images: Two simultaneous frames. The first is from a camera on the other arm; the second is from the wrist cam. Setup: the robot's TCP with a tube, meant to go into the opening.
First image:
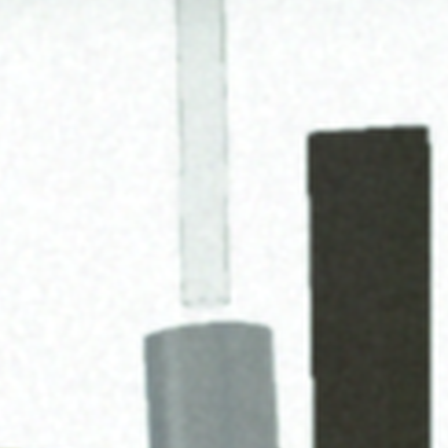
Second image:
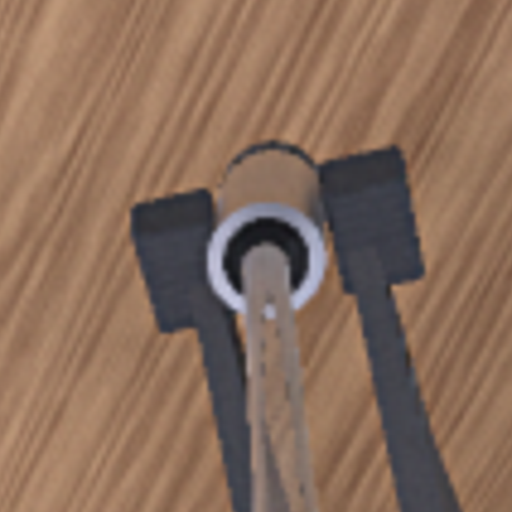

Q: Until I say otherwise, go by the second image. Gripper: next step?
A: Swing the tube's rear end 2° left, pivoting on its tip. Then guide it straight in.
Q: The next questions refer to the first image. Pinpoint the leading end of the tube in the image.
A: [205, 304]
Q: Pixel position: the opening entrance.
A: [207, 335]
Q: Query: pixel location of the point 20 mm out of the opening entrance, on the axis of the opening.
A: [196, 134]
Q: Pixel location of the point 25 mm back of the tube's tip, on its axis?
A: [201, 51]
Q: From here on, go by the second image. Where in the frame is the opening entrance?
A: [266, 260]
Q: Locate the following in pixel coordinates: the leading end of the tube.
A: [265, 266]
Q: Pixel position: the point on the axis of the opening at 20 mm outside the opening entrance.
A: [262, 304]
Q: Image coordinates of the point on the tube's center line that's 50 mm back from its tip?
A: [276, 400]
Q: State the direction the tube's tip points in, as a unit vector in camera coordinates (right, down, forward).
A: [0.10, -0.39, 0.91]
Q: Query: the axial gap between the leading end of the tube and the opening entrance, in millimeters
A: 3.0 mm
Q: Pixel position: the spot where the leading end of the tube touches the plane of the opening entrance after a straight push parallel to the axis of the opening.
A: [265, 260]
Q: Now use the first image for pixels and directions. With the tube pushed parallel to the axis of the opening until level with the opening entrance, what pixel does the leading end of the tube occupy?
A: [207, 335]
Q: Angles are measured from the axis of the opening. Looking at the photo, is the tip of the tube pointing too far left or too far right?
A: It's pointing too far left.
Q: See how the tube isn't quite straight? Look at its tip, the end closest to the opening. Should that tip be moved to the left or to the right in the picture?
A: Right
